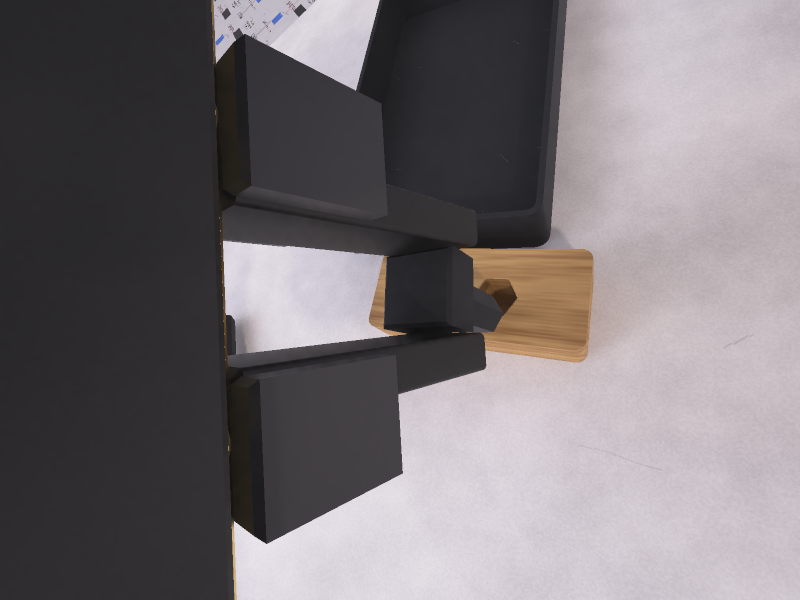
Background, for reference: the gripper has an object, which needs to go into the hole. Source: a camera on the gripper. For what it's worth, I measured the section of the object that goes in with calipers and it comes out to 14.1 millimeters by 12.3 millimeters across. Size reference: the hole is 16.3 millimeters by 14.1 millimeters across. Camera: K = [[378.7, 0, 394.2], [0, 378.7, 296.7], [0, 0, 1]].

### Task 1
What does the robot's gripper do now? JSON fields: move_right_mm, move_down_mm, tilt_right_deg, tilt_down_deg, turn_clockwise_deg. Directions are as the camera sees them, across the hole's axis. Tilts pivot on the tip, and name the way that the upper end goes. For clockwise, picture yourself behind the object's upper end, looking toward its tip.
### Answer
{"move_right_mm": 2.6, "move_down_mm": -9.8, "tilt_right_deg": 9, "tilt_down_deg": -7, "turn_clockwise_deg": 7}
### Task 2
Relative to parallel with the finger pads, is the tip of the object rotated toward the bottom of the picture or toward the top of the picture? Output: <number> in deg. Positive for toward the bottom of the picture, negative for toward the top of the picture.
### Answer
11
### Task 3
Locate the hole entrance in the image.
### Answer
(494, 296)
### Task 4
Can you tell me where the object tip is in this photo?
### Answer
(484, 314)
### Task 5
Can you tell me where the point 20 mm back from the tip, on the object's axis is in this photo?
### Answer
(459, 305)
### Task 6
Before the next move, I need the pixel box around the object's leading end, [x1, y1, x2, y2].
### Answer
[467, 298, 501, 331]
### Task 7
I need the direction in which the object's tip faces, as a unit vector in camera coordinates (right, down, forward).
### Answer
[0.57, 0.19, 0.80]
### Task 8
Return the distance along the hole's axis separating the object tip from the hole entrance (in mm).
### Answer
9
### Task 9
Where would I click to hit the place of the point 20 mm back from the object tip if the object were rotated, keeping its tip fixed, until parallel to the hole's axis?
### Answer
(467, 295)
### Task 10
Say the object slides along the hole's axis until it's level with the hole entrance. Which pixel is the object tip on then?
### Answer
(490, 322)
